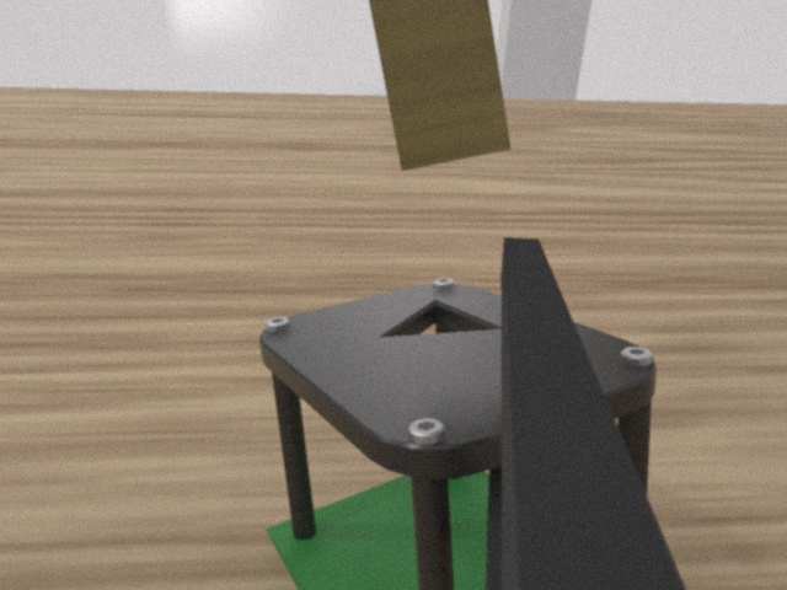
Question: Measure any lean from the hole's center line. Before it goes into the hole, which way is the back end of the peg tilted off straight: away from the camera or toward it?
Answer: The back end is tilted 2° away from the camera.
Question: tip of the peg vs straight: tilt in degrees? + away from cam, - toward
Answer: -2°
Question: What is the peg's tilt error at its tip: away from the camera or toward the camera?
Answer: The tip is off by 2° toward the camera.
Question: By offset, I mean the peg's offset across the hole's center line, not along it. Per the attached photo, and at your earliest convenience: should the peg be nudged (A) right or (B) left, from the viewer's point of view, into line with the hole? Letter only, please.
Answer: B
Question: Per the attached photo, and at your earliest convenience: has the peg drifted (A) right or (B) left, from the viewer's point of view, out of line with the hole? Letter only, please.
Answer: A
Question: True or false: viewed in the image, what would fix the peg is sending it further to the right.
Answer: False
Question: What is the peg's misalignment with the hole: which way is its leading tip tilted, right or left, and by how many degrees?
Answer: Right, 7 degrees
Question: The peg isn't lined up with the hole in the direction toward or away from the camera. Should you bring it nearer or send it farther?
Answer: Nearer
